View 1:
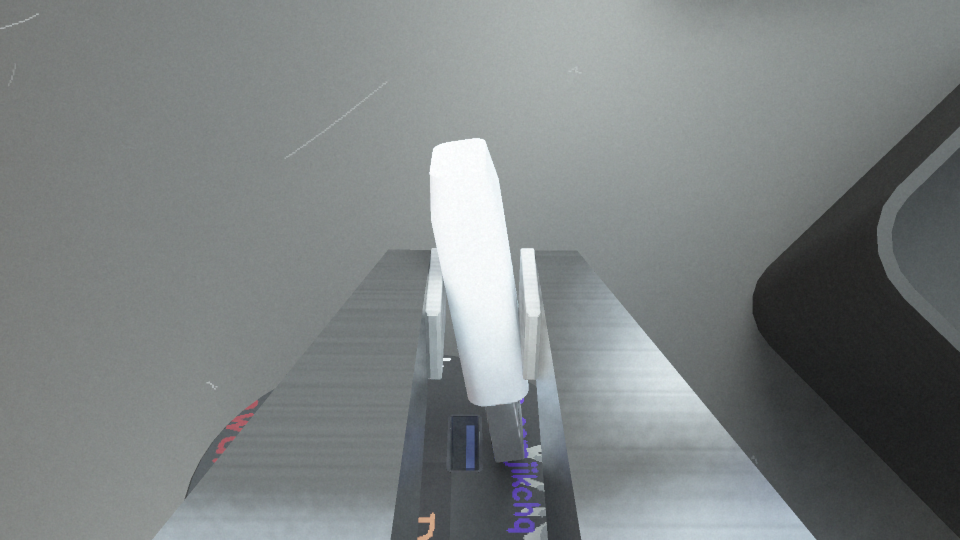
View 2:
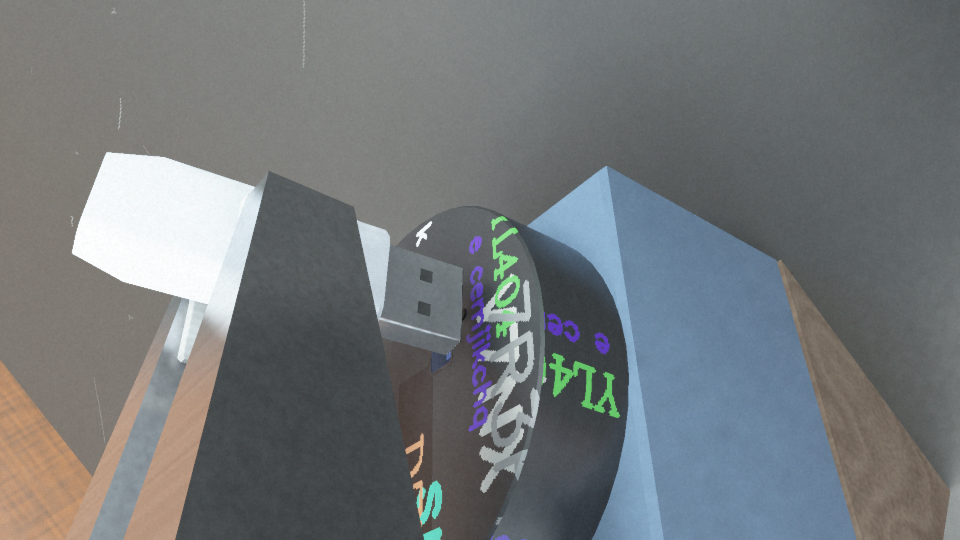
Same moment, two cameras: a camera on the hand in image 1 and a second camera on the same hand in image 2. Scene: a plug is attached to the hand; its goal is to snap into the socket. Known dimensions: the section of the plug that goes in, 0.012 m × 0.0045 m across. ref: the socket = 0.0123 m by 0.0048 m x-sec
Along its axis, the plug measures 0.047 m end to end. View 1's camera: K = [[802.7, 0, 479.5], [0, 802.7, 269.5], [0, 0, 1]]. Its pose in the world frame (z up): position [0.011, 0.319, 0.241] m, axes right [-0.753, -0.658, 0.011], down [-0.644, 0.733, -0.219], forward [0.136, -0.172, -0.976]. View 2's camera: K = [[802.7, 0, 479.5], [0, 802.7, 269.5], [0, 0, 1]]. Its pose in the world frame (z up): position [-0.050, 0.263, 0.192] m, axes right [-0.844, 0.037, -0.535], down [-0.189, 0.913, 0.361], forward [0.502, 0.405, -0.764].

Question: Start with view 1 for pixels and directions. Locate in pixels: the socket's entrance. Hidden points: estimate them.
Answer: (464, 442)
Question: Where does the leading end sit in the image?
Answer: (509, 435)
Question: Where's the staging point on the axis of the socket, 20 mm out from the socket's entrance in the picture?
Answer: (464, 342)
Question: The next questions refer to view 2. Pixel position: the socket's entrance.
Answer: (441, 330)
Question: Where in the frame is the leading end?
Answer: (455, 311)
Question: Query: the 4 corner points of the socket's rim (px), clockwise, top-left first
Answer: (432, 301), (450, 287), (451, 361), (431, 374)
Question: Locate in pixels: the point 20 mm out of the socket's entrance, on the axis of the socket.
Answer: (318, 286)
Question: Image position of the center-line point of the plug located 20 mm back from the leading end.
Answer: (317, 269)
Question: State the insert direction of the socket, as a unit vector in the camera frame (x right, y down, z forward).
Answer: [0.79, 0.33, 0.52]
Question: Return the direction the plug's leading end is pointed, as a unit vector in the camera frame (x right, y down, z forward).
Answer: [0.88, 0.29, 0.38]
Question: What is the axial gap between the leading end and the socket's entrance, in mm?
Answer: 3 mm
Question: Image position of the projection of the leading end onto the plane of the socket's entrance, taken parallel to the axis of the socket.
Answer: (470, 316)
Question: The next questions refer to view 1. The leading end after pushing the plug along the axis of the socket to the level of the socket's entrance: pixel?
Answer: (508, 447)
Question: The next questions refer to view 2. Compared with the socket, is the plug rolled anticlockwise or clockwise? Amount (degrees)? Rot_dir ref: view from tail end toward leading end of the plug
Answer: Clockwise, 0.5°
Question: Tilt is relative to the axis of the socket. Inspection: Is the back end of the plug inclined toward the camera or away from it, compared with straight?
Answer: The back end is inclined 9.1° away from the camera.
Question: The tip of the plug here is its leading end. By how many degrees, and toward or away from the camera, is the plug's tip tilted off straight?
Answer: 9.1 degrees, toward the camera.
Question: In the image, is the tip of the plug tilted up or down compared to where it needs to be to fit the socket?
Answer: up
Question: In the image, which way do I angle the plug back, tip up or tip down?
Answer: Tip down
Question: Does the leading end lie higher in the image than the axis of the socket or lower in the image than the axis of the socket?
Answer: Higher
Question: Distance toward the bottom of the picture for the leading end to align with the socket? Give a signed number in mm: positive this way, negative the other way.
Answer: 3
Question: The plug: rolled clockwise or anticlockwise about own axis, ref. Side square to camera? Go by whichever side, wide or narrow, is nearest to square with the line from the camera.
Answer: Anticlockwise
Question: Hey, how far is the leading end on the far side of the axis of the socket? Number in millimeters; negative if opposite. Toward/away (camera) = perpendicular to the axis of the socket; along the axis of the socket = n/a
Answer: -6
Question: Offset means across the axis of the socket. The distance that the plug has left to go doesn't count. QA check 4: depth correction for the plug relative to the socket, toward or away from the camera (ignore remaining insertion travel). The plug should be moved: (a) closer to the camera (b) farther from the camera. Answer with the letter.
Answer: b
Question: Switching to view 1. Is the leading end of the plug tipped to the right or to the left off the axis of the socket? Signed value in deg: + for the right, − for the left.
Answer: 9.4
